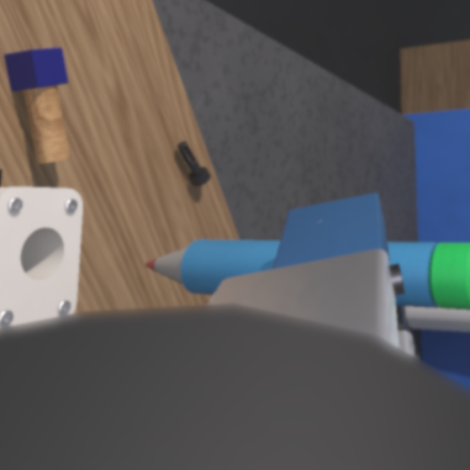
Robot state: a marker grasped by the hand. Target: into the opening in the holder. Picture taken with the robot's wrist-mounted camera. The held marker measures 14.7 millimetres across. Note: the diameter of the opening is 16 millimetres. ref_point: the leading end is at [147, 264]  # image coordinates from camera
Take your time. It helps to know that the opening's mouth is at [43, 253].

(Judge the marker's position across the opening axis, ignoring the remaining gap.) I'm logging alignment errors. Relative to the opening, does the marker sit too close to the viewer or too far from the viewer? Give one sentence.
It sits too far from the viewer.
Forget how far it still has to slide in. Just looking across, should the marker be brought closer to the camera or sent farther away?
closer
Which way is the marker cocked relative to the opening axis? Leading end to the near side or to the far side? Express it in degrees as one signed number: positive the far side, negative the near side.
3
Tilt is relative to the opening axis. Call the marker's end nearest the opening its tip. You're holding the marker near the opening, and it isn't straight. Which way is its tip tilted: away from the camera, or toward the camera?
away
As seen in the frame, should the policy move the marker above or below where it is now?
Above
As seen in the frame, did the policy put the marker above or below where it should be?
Below
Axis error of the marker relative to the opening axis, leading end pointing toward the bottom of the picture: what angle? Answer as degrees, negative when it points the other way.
-1
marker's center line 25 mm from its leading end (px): [216, 267]
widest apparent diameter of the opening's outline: 54 px
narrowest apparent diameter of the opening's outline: 42 px
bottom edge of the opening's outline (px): [39, 280]
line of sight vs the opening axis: 41 degrees
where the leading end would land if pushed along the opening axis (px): [49, 264]
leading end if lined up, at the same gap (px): [141, 252]
